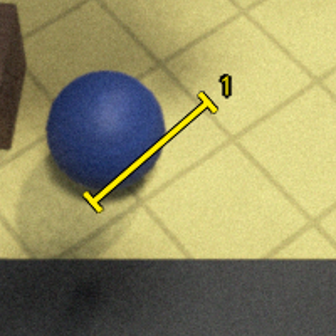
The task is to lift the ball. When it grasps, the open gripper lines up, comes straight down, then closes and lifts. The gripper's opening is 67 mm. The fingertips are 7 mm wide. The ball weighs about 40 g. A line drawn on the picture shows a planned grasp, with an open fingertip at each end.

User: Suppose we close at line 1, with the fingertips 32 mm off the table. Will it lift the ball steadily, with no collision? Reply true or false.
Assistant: false
